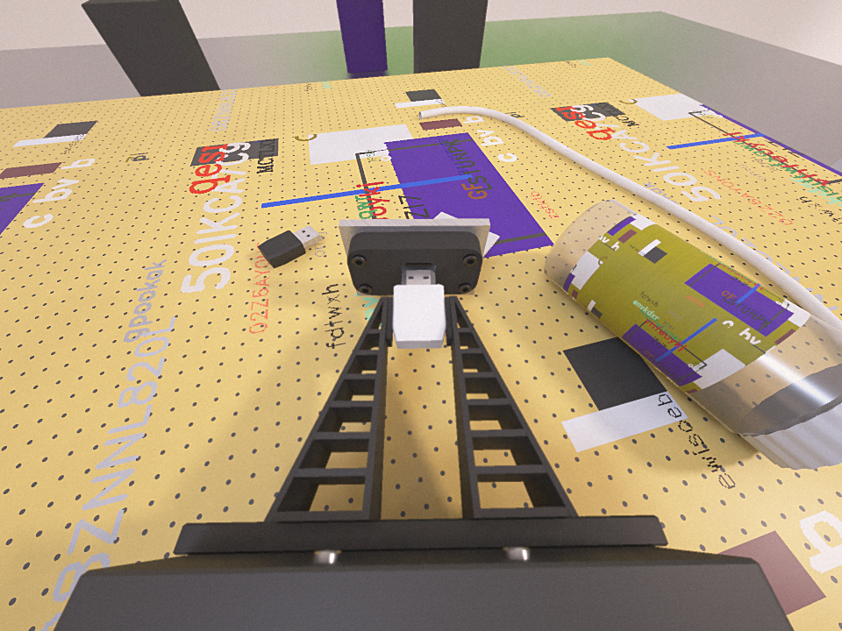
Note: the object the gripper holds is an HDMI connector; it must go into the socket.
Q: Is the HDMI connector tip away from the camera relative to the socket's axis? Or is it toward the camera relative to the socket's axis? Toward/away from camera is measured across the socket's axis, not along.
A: away

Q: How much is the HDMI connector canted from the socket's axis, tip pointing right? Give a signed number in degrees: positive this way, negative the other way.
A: -0.2

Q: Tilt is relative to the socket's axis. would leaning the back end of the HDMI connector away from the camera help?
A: no
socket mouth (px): (418, 267)
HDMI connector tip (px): (418, 273)
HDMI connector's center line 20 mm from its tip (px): (419, 313)
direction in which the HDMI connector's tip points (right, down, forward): [-0.02, -0.85, 0.53]
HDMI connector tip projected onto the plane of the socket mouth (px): (418, 268)
